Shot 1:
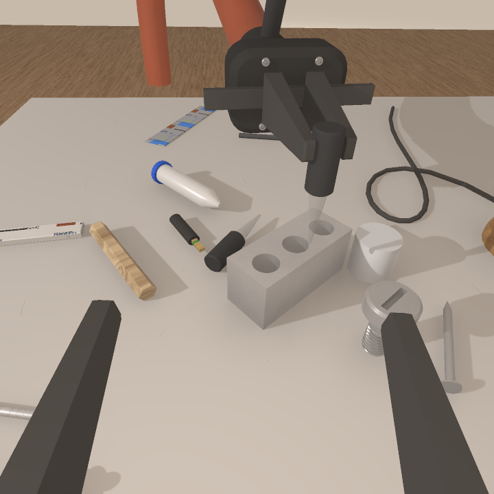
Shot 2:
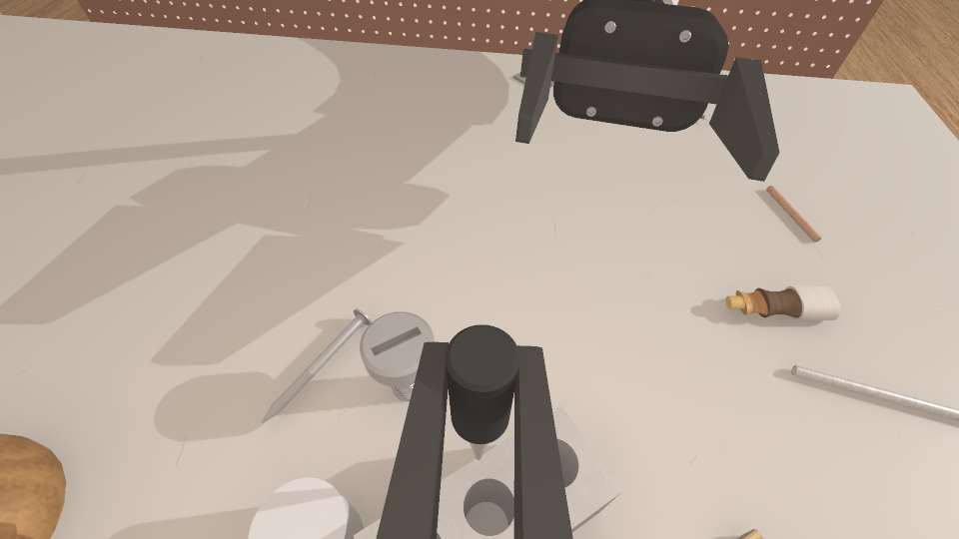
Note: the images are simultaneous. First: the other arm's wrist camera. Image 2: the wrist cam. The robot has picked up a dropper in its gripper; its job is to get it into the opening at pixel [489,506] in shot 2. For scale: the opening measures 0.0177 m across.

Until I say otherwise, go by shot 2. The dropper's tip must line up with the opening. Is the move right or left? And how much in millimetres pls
3.8 mm right
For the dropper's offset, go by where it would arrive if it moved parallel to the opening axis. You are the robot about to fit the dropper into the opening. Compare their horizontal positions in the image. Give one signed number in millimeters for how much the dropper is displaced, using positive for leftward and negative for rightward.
+3.8 mm
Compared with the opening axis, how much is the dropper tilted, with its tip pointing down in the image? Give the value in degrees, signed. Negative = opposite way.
0
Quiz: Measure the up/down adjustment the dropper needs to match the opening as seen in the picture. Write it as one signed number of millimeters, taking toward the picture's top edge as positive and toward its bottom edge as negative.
-12.9 mm
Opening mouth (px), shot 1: [295, 244]
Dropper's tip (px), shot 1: [309, 242]
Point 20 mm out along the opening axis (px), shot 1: [298, 219]
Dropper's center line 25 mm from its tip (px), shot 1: [315, 209]
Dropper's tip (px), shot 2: [478, 456]
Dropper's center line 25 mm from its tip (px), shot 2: [479, 431]
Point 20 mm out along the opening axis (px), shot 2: [491, 492]
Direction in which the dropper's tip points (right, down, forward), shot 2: [-0.01, 0.62, 0.79]
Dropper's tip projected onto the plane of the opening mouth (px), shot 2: [478, 466]
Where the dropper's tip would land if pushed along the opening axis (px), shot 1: [307, 256]
